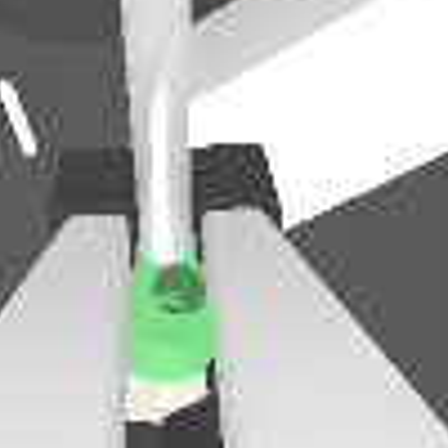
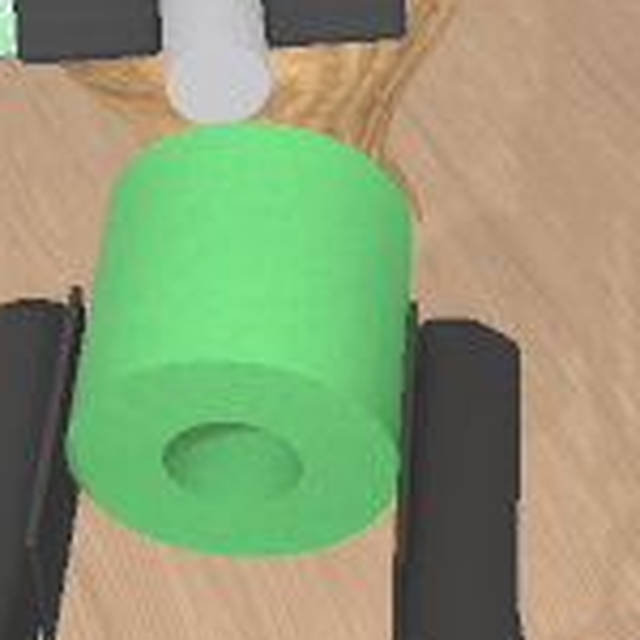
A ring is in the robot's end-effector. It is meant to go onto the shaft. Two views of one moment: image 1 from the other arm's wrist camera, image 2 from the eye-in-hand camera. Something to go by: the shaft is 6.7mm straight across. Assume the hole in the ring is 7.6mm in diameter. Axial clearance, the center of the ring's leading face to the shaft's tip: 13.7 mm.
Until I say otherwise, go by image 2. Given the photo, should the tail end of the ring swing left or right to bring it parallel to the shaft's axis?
Right

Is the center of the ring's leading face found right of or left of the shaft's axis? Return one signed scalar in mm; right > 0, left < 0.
2

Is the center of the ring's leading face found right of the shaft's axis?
Yes

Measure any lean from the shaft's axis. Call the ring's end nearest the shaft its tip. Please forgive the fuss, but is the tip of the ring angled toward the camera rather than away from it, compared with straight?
Yes

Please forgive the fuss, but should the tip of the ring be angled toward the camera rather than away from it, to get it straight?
No
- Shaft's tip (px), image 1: (166, 242)
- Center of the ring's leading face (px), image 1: (179, 289)
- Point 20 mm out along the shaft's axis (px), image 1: (168, 308)
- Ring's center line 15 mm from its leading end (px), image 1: (164, 322)
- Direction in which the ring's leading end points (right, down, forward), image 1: [0.12, -0.42, -0.90]
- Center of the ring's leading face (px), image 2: (259, 223)
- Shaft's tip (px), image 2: (218, 84)
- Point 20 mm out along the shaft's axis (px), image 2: (238, 301)
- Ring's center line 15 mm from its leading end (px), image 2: (236, 429)
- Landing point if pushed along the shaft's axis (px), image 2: (244, 80)
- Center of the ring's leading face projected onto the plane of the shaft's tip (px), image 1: (178, 242)

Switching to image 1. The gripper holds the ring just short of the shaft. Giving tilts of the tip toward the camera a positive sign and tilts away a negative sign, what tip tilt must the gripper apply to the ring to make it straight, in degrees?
-6.8°

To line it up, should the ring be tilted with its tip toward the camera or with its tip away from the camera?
Tilt it 6.8° with its tip away from the camera.
